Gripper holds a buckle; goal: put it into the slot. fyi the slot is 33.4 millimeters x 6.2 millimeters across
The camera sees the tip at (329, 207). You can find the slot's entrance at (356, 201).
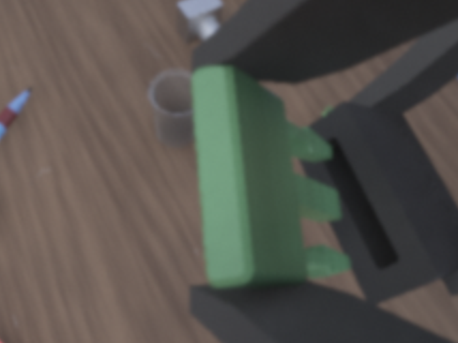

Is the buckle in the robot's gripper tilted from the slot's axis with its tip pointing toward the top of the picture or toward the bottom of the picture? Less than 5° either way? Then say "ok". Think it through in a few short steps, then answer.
Tip at (329, 207)
50 mm back along its center line: (216, 166)
If it were straight, that would be at (178, 217)
The difference has a component of 47.7 px toward the top of the picture
At about 6.25 px/mm, that's 47.7 / 6.25 = 7.6 mm
Its rear end leans asin(7.6 / 50) = 9° that way, so its tip points toward the bottom of the picture
=> down

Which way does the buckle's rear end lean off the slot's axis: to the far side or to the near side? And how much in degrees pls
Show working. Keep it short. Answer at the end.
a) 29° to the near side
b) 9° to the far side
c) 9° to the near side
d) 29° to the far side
Tip at (329, 207)
50 mm back along its center line: (216, 166)
If it were straight, that would be at (178, 217)
The difference has a component of 35.9 px to the near side
At about 4.6 px/mm, that's 35.9 / 4.6 = 7.8 mm
Its rear end leans asin(7.8 / 50) = 9° that way, so its tip points to the far side
=> c

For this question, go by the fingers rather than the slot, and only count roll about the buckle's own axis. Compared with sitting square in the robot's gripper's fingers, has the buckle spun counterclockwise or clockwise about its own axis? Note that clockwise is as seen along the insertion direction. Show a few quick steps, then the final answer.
Across its tip, its midline runs from (320, 147) to (339, 271)
Square in the fingers, that would run from (332, 145) to (326, 271)
So it's rolled about 12° counterclockwise
=> counterclockwise

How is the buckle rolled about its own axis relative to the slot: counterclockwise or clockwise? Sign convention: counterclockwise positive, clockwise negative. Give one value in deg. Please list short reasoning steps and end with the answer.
Across its tip, its midline runs from (320, 147) to (339, 271)
Matched to the slot, that would run from (305, 153) to (356, 266)
So it's rolled about 16° clockwise
=> -16

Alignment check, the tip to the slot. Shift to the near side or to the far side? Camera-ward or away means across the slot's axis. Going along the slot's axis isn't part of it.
near side

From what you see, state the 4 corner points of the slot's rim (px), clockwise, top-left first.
(316, 147), (335, 135), (401, 260), (378, 271)

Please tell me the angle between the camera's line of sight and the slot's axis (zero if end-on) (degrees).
27°

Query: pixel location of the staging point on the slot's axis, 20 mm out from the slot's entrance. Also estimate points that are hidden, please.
(313, 203)

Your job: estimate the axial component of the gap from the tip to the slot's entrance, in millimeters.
8.4 mm

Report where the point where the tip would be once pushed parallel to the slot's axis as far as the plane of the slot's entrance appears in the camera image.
(346, 205)

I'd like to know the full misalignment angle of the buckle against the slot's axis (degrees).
13°
